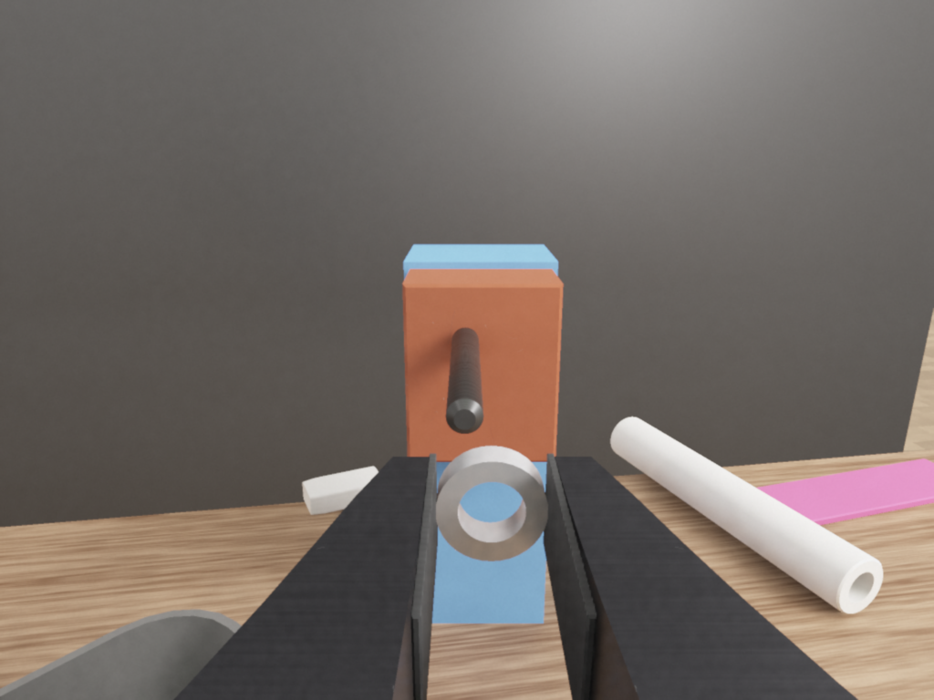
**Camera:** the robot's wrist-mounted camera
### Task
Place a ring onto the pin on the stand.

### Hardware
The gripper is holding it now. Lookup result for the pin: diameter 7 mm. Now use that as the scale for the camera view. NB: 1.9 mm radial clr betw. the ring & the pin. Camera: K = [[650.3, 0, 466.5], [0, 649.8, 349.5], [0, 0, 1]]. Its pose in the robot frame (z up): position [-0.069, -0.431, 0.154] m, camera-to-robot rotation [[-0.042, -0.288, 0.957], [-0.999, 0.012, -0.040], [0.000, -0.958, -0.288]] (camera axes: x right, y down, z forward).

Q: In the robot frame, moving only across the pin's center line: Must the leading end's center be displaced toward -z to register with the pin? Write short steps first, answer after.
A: Move to the right ≈ -4.1 mm, along [-0.04, -1.00, 0.04]
Move further from the camera ≈ -8.5 mm, along [0.00, -0.04, -1.00]
z: -4.1 × 0.04 + -8.5 × -1.0 = 8.3 mm
Final answer: No
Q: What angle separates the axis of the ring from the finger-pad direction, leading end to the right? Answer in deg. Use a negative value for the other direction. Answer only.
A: 0
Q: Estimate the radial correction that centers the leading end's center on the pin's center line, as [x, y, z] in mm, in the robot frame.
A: [0.2, 4.4, 8.4]
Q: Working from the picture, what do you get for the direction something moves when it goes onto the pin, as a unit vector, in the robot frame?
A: [1.00, -0.04, 0.00]
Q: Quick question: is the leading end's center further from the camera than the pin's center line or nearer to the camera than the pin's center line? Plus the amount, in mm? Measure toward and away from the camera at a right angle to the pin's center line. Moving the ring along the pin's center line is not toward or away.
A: 8.5 mm further
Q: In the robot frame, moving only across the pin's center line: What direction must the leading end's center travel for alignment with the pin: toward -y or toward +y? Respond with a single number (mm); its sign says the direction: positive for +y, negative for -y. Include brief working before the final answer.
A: Move to the right ≈ -4.1 mm, along [-0.04, -1.00, 0.04]
Move further from the camera ≈ -8.5 mm, along [0.00, -0.04, -1.00]
y: -4.1 × -1.0 + -8.5 × -0.04 = 4.4 mm
Final answer: 4.4
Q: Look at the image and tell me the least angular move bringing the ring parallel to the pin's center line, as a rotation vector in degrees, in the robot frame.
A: [0, 0, 0]
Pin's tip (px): (464, 419)
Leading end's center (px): (490, 494)
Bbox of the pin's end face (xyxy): [453, 409, 475, 429]
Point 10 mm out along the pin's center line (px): (464, 443)
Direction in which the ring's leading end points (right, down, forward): [0.00, -0.29, 0.96]
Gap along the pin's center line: 11.9 mm
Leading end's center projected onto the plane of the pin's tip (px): (488, 461)
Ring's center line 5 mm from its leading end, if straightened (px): (491, 509)
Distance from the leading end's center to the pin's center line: 9.4 mm
